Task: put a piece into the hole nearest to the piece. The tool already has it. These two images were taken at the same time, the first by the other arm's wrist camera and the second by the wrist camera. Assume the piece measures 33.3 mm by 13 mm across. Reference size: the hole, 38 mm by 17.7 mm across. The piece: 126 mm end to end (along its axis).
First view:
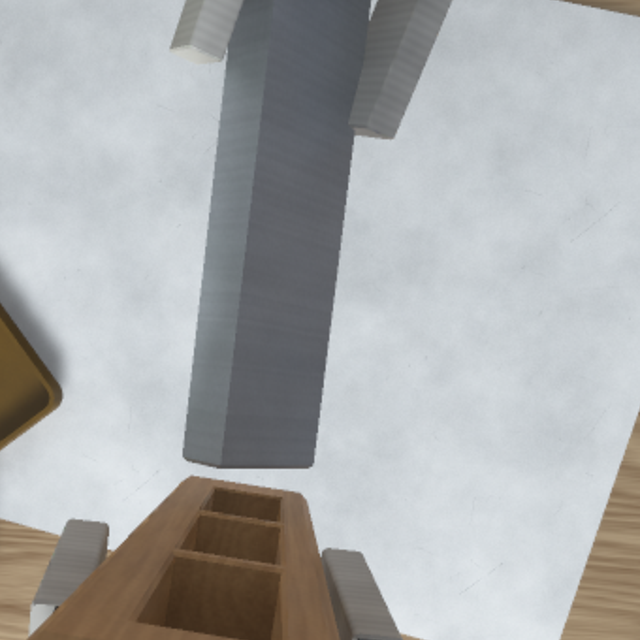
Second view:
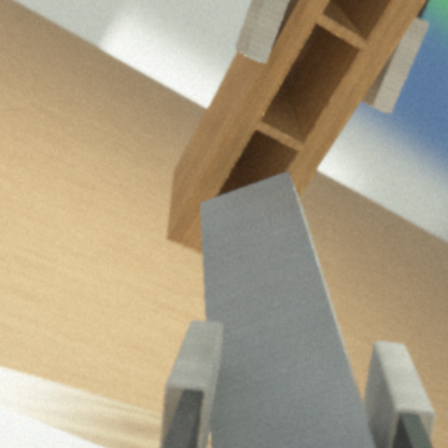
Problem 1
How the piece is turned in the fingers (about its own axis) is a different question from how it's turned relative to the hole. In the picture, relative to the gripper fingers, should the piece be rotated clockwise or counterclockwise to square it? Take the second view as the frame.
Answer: It should be rotated clockwise.

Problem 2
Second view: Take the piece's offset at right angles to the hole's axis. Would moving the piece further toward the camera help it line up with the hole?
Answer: Yes

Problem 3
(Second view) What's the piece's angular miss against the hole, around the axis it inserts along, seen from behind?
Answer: 41 degrees clockwise

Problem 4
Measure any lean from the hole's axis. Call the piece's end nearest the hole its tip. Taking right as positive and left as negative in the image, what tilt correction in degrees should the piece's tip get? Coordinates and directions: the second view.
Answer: 2°

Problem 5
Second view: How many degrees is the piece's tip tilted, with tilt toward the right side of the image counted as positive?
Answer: -2°

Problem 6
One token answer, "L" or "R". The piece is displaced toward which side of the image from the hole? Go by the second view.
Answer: L

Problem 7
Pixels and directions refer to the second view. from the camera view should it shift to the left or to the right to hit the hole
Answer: to the right

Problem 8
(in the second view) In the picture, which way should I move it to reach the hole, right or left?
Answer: right
